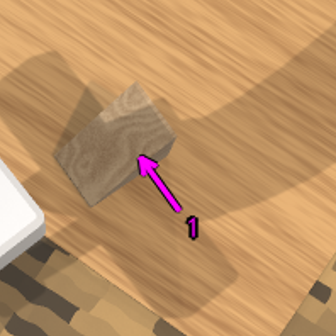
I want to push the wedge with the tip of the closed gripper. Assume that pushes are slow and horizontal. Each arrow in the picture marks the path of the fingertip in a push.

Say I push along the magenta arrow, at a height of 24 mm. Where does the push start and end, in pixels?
From (178, 209) to (141, 158)

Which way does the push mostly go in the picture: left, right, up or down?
up

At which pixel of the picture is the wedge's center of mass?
(123, 141)

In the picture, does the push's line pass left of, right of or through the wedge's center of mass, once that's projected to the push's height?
Through it

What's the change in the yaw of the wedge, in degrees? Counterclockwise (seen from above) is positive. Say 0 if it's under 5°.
0
